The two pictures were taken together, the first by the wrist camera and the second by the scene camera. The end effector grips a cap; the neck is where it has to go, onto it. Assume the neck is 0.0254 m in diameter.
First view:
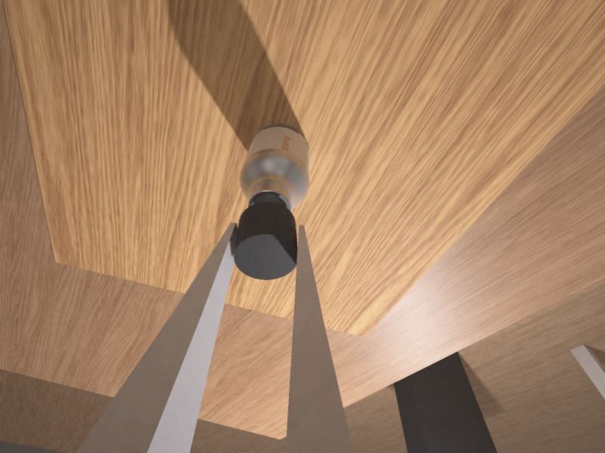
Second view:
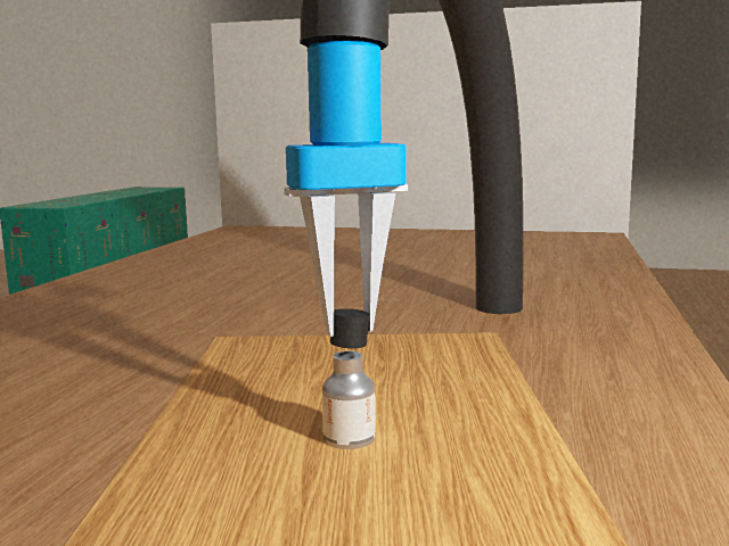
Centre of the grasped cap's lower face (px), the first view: (267, 224)
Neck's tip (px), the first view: (269, 209)
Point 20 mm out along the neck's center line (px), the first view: (265, 230)
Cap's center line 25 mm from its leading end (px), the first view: (266, 256)
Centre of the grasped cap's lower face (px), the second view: (348, 343)
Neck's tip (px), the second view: (347, 355)
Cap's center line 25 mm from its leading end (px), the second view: (350, 314)
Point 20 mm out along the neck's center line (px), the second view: (347, 332)
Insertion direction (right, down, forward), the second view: [0.02, 0.98, 0.20]
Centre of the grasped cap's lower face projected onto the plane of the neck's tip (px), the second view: (348, 356)
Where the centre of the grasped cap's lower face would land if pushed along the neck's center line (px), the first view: (269, 212)
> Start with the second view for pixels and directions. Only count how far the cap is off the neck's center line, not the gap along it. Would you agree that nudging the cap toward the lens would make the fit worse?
Yes
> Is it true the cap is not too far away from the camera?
Yes
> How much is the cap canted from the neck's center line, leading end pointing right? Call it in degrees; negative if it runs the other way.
-5.3
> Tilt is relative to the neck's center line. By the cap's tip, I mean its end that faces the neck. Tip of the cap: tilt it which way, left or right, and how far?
5.3° to the right
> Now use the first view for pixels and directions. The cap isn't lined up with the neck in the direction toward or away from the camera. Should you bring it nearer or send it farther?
Nearer
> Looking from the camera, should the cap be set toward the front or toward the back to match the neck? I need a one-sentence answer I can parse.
It should be set toward the front.
